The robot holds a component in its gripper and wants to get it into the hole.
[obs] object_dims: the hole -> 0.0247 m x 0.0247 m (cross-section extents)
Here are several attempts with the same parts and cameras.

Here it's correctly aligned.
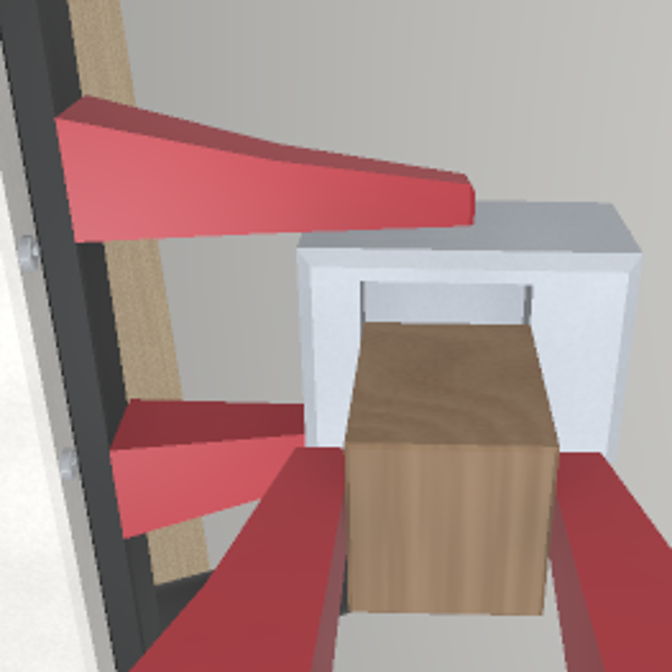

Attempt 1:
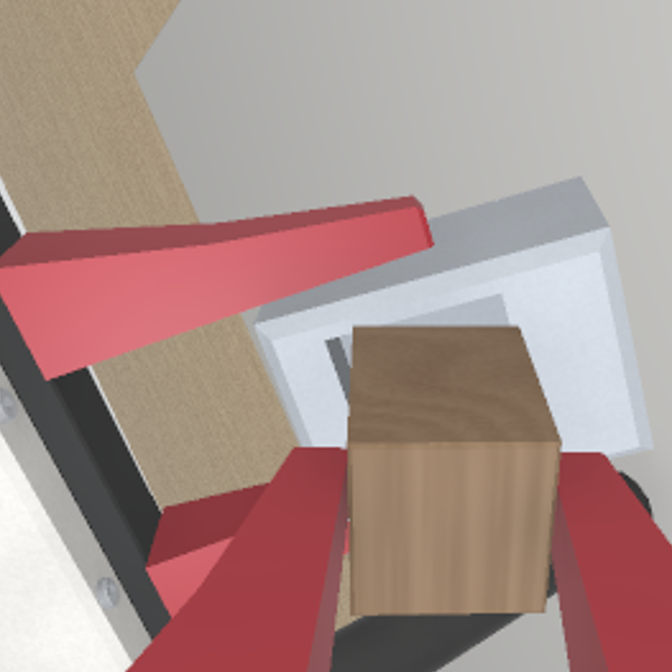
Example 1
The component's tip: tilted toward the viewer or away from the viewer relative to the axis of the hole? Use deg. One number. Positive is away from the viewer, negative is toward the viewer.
1
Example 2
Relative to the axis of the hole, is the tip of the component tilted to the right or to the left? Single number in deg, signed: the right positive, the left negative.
-3
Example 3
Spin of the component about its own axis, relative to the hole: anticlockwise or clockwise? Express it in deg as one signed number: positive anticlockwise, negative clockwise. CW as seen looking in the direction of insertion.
-17
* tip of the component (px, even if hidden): [434, 398]
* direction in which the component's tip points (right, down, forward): [-0.04, -0.47, 0.88]
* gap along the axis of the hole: 1.4 mm

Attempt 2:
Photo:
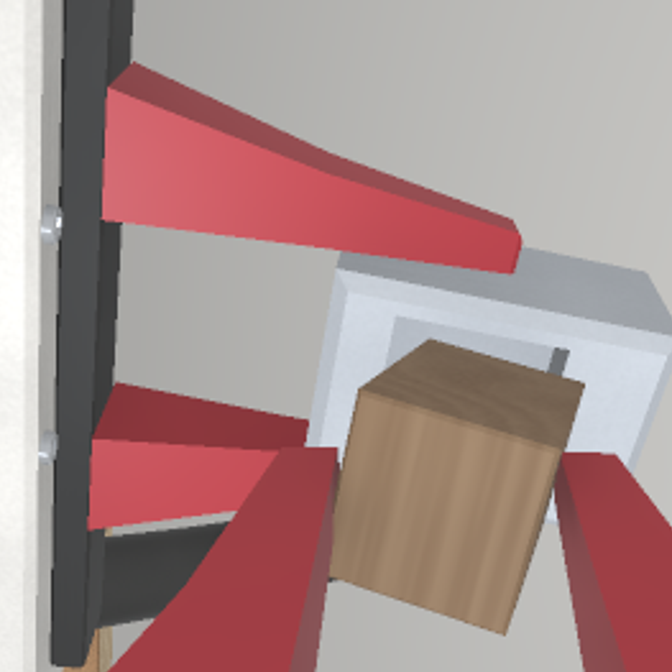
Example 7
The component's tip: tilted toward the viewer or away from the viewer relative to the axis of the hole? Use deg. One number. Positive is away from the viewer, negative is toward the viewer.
15
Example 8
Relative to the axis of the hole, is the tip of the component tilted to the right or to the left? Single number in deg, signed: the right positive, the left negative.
12
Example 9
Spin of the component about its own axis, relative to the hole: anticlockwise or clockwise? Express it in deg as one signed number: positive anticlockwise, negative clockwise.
0
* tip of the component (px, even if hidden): [486, 434]
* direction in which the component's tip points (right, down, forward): [0.24, -0.26, 0.94]
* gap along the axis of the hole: 5.6 mm

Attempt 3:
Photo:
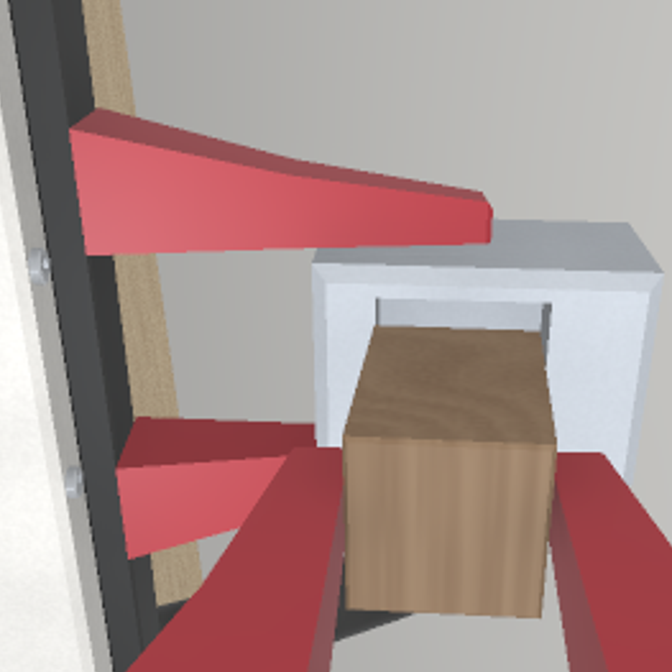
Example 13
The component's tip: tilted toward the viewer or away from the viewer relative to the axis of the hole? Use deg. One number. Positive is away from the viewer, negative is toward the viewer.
1
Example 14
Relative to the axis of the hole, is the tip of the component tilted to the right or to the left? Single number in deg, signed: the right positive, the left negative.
3
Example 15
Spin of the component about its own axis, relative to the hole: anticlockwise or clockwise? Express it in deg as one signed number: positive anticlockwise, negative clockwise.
1
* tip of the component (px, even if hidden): [454, 401]
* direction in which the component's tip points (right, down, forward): [0.06, -0.45, 0.89]
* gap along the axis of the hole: 7.8 mm

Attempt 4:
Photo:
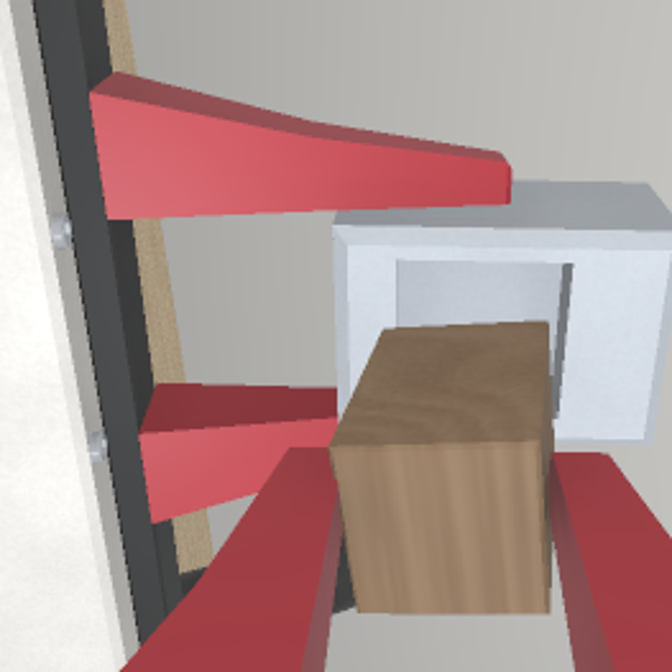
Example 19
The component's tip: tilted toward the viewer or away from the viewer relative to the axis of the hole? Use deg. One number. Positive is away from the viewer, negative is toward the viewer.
1
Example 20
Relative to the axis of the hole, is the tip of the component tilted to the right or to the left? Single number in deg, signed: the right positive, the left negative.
7
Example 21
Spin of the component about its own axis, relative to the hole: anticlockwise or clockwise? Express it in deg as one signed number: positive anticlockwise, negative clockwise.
7
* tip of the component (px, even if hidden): [471, 397]
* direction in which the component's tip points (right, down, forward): [0.15, -0.48, 0.87]
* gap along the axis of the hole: 11.0 mm

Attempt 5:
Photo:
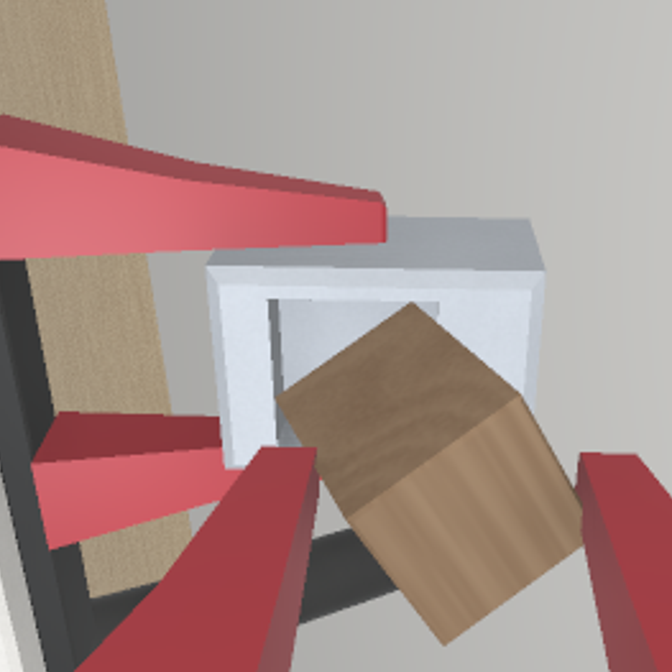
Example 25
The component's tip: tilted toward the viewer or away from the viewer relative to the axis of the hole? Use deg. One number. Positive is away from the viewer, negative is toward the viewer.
6
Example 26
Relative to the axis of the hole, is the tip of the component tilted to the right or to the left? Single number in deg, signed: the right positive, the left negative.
-20
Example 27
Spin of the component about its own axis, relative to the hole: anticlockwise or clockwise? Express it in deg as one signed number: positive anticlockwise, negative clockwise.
30
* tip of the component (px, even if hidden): [383, 408]
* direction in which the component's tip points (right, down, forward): [-0.35, -0.41, 0.84]
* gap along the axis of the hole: 13.8 mm

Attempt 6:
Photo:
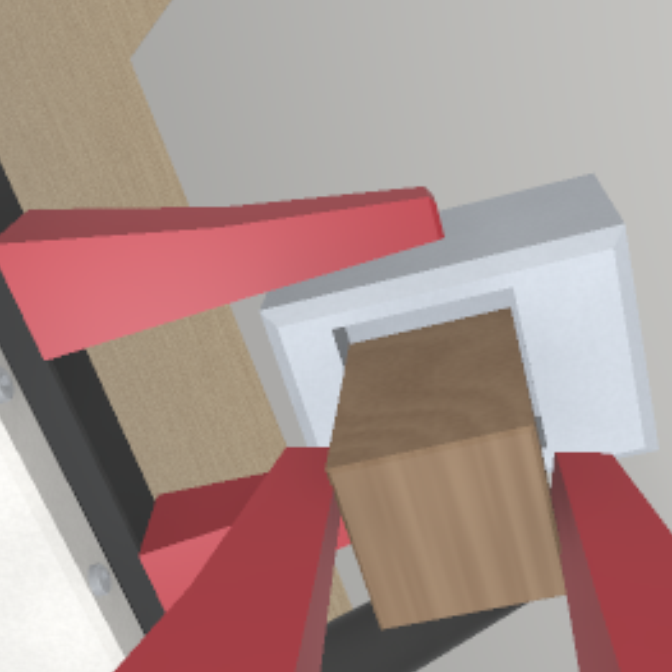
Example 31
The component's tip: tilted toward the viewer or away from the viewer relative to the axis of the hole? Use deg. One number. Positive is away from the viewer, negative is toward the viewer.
0
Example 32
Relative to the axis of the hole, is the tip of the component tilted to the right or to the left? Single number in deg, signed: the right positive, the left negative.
0
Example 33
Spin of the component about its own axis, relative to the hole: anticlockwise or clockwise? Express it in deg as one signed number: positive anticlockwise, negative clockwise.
0
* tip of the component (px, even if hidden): [448, 396]
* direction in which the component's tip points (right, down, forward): [0.02, -0.48, 0.88]
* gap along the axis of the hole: 0.2 mm
